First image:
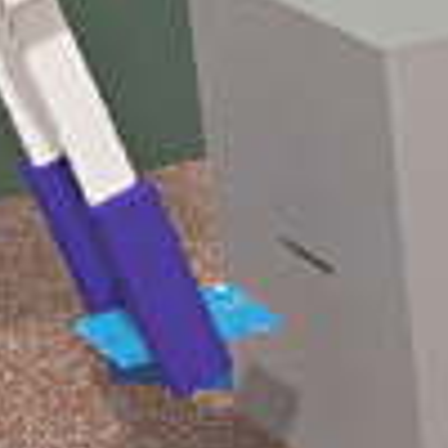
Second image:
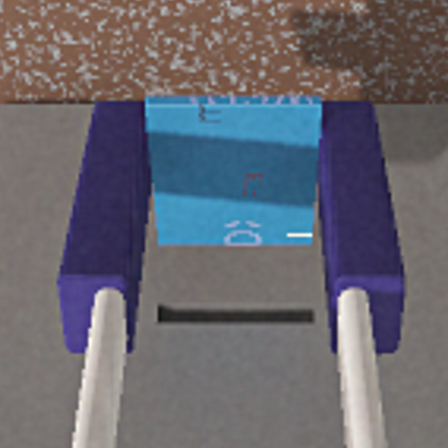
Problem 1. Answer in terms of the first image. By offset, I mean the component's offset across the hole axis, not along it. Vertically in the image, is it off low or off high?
Low

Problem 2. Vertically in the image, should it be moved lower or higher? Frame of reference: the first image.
Higher

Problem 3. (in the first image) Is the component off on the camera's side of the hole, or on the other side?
the other side
